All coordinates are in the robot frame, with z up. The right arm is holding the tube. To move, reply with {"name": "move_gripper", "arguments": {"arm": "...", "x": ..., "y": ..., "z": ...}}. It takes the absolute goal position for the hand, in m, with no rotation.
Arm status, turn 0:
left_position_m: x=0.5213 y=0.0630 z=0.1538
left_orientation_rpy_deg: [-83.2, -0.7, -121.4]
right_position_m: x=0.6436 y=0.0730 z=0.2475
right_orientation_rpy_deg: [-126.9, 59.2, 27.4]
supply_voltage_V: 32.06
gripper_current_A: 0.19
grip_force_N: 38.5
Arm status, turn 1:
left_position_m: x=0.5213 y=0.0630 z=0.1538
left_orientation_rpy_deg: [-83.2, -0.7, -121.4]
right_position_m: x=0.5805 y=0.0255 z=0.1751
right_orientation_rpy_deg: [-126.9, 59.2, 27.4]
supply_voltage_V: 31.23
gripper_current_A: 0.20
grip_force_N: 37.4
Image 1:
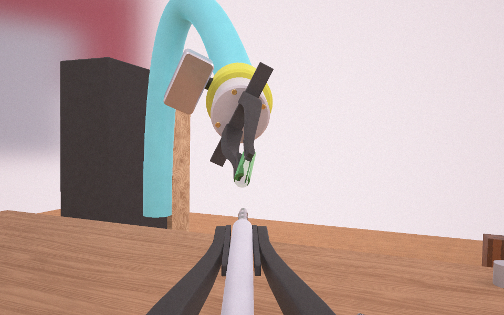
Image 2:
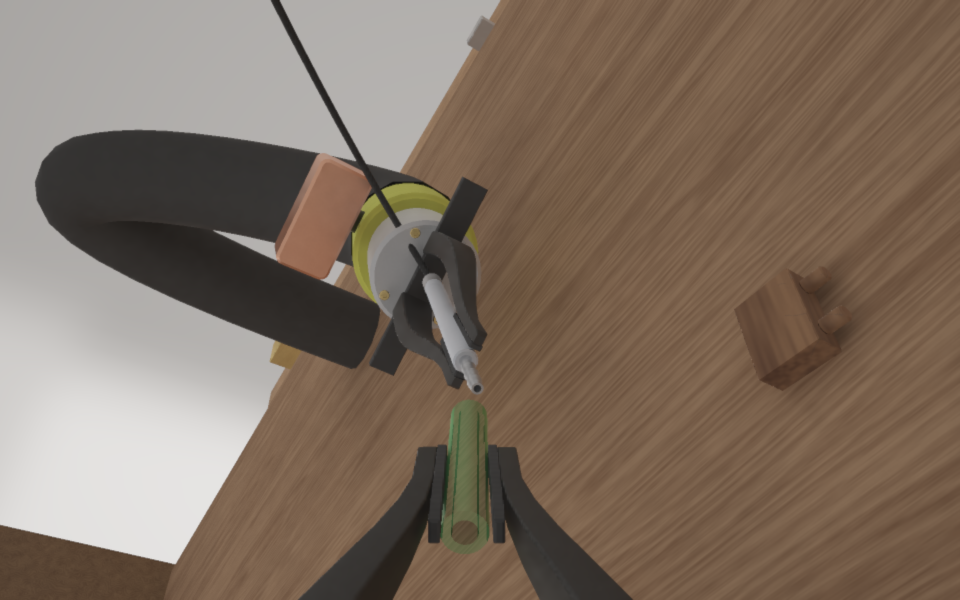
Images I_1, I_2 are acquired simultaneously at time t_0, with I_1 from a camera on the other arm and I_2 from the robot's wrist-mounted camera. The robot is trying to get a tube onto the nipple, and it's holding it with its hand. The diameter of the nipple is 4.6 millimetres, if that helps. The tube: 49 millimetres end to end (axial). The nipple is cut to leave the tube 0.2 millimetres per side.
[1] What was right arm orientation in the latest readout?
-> [-126.9, 59.2, 27.4]

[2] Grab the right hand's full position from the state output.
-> x=0.5805 y=0.0255 z=0.1751

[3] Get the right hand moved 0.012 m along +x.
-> {"name": "move_gripper", "arguments": {"arm": "right", "x": 0.5925, "y": 0.0255, "z": 0.1751}}
